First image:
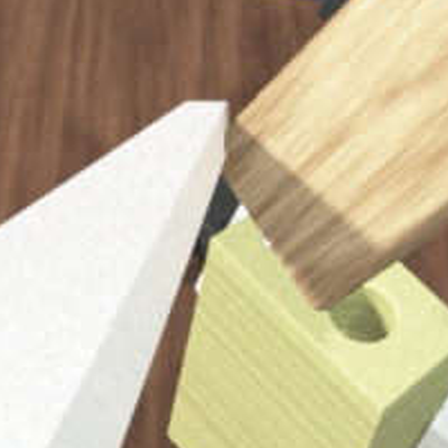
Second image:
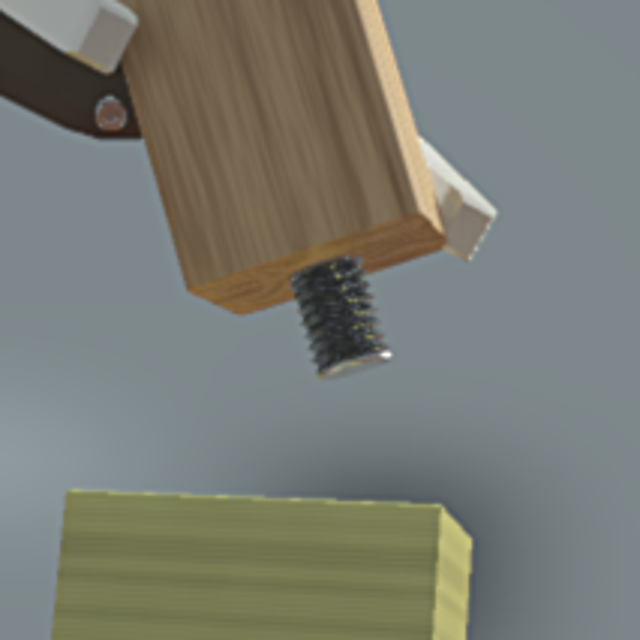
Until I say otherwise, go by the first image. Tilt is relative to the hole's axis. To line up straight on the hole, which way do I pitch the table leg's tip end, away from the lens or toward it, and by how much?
Toward the lens, 2°

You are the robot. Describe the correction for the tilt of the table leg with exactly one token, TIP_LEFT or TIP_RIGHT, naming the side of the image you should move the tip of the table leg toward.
TIP_RIGHT

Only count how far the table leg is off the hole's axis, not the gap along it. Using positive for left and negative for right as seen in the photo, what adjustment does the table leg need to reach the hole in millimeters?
-13.5 mm

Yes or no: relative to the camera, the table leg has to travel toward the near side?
No
